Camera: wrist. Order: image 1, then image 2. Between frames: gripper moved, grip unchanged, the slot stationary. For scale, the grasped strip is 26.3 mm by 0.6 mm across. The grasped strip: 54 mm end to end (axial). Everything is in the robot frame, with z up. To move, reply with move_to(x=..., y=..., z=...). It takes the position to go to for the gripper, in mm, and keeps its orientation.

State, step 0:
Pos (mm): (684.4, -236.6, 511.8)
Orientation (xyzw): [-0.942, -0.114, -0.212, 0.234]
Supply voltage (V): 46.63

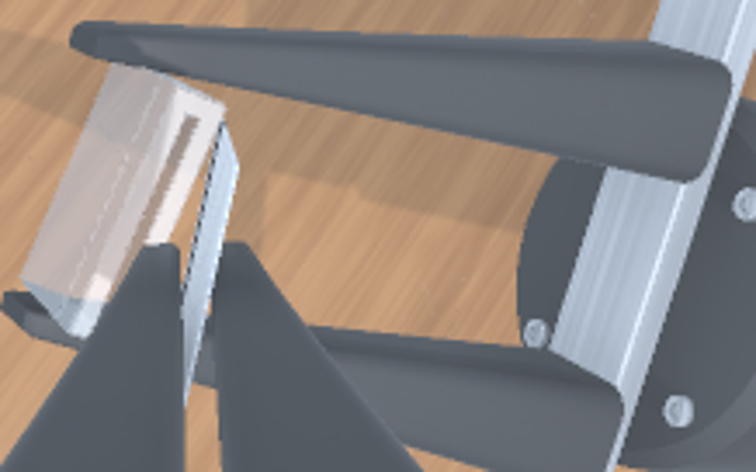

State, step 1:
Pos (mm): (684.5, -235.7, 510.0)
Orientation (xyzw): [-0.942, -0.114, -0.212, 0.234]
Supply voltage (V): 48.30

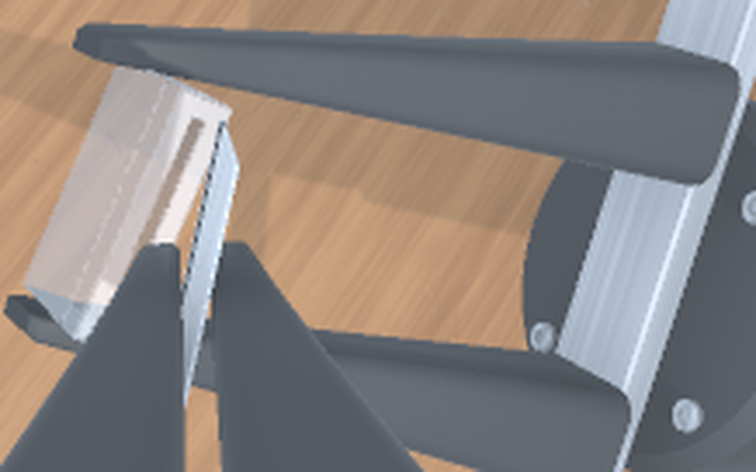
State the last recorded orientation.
[-0.942, -0.114, -0.212, 0.234]
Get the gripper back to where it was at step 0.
move_to(x=684.4, y=-236.6, z=511.8)
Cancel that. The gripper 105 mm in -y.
move_to(x=684.5, y=-340.7, z=510.0)
